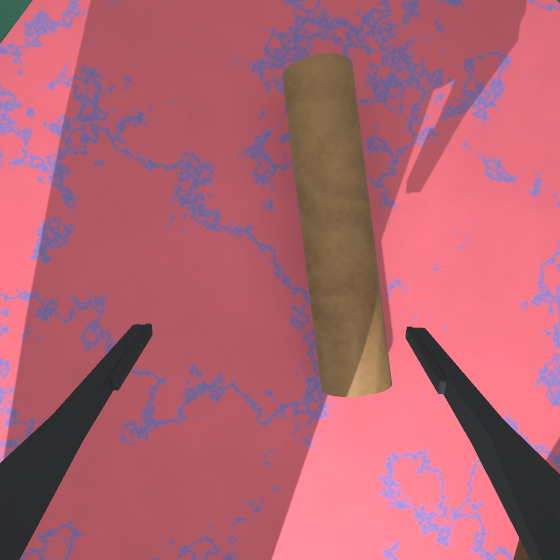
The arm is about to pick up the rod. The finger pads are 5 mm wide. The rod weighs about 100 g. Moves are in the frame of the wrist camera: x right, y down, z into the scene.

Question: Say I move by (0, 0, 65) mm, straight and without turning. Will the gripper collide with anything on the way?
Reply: Yes

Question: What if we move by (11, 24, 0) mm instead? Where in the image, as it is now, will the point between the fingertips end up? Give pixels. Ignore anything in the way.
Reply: (306, 392)

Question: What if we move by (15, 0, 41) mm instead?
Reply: (309, 320)

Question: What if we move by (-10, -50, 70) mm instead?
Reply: (261, 226)

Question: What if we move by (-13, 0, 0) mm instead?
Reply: (246, 330)

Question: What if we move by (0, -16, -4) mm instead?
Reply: (279, 290)

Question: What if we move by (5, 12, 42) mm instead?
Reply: (289, 344)

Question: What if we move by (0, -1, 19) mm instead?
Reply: (279, 324)
